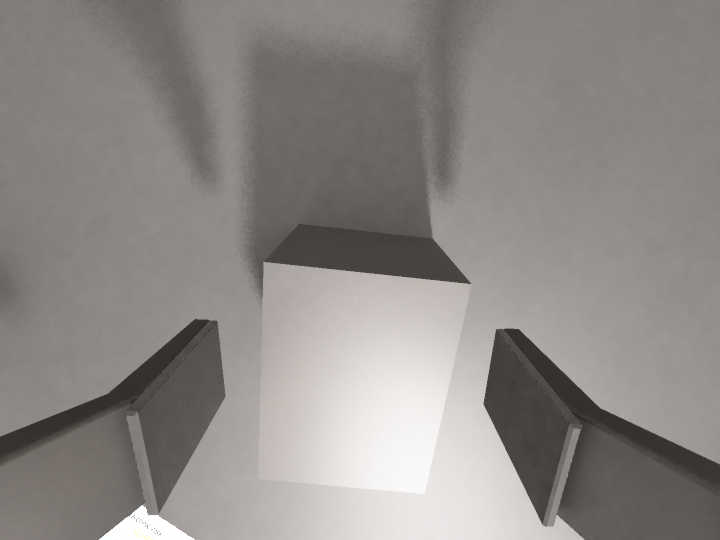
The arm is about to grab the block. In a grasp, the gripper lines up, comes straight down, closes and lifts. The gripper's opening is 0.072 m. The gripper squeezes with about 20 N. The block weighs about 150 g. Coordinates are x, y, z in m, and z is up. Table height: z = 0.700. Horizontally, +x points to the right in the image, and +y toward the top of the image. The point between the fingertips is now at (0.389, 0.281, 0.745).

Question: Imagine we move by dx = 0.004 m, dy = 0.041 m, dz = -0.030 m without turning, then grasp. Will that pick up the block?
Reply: No.
